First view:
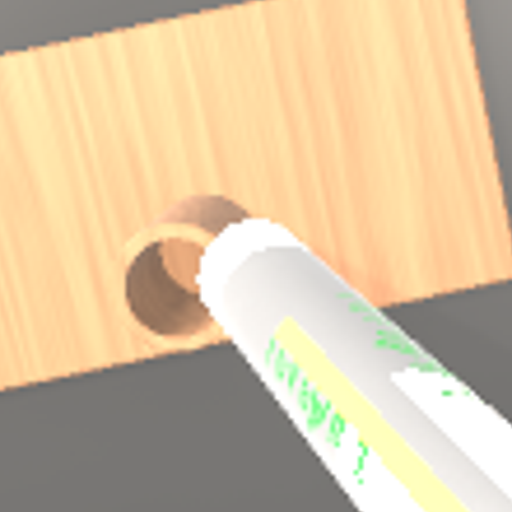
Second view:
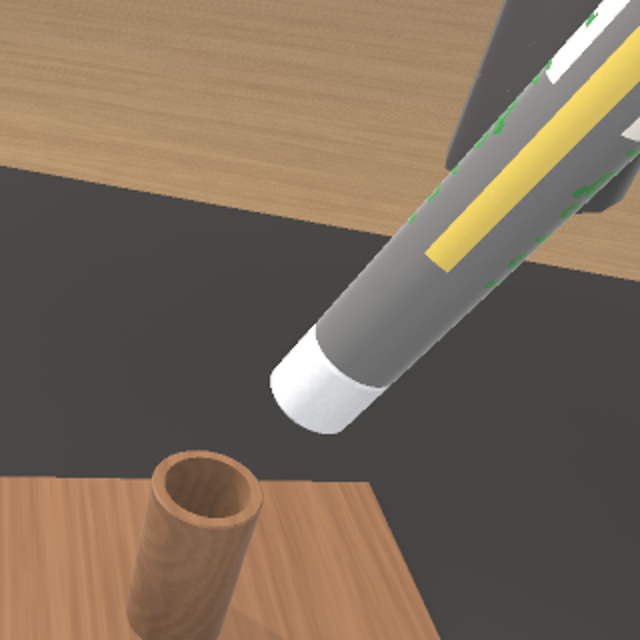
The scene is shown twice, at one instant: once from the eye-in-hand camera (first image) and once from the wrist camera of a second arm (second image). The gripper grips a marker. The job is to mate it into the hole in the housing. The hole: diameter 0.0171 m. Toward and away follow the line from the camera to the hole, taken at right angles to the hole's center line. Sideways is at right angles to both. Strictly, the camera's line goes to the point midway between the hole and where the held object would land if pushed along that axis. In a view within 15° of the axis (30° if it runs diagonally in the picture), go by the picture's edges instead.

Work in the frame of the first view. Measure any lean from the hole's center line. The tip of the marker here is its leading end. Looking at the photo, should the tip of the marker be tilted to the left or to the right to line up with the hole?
To the right.

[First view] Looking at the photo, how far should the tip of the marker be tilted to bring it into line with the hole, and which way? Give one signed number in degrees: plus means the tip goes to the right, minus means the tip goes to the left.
19°

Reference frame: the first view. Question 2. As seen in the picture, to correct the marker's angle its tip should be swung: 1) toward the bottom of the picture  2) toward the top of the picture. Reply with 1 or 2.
1

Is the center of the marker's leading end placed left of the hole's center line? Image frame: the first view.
No

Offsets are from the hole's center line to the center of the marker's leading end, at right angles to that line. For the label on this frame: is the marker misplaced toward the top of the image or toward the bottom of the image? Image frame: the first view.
Top

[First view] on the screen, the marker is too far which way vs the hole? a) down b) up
b

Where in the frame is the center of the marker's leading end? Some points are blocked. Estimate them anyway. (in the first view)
[251, 272]

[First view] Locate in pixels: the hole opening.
[176, 288]

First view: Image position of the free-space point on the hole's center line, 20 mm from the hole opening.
[156, 313]

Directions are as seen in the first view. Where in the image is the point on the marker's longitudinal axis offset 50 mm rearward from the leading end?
[362, 391]

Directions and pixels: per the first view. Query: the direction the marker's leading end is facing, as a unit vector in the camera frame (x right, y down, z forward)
[-0.38, -0.29, 0.88]

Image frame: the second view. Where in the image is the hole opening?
[207, 486]

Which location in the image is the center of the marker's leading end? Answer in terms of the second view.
[306, 401]

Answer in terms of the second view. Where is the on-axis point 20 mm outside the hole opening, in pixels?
[228, 409]

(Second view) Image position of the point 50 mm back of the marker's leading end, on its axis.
[512, 191]

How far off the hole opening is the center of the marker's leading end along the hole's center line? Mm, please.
20 mm

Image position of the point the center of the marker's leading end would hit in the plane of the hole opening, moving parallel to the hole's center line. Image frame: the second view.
[280, 477]

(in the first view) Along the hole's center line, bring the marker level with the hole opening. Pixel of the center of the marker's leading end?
[262, 251]

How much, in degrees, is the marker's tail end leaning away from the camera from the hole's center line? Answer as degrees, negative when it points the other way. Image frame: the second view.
-3

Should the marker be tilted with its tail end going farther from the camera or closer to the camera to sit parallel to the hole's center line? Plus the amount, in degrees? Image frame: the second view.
Farther, 3 deg
